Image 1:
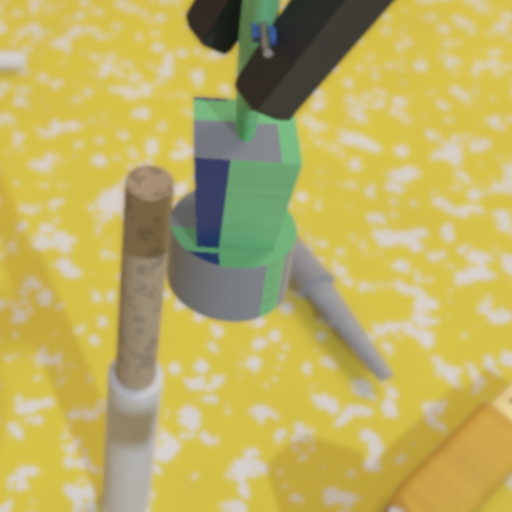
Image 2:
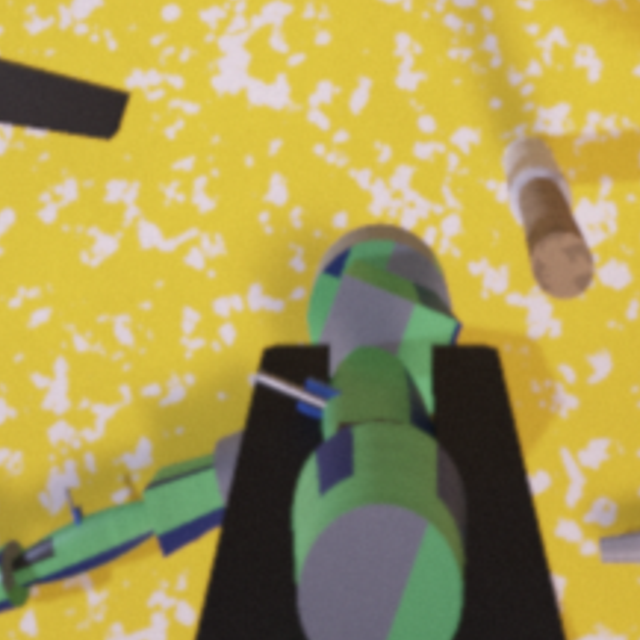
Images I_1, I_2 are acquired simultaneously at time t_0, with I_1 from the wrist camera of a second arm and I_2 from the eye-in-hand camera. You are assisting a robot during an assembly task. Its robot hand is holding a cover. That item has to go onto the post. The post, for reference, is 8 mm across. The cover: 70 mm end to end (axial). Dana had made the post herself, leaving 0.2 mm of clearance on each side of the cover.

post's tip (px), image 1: x=149, y=182
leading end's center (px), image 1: x=226, y=278
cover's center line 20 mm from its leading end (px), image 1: x=240, y=167
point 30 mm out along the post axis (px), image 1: x=161, y=30
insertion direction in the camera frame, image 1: [-0.01, 0.76, 0.65]
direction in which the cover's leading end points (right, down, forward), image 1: [0.00, 0.82, 0.57]
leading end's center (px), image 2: x=380, y=293
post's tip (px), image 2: x=562, y=265
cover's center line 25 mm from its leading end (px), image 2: x=380, y=357
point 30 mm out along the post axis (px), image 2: x=584, y=330
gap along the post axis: 2.1 mm
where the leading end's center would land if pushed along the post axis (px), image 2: x=381, y=289
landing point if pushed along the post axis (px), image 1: x=224, y=287
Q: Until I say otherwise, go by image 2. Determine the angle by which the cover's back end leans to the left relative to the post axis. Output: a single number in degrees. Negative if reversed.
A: -5.4
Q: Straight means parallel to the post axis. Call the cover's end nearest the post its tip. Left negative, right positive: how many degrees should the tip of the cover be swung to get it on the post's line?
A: 5.4°
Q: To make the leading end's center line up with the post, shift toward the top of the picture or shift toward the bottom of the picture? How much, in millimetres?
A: 3.3 mm up
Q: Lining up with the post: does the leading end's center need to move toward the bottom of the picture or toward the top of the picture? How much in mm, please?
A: 3.3 mm up
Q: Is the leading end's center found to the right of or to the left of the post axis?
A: left
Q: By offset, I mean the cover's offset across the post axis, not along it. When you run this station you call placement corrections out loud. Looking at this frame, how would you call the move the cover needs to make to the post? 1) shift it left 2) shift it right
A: 2
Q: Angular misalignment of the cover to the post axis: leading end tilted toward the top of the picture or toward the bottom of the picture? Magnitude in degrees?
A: 1.3° up
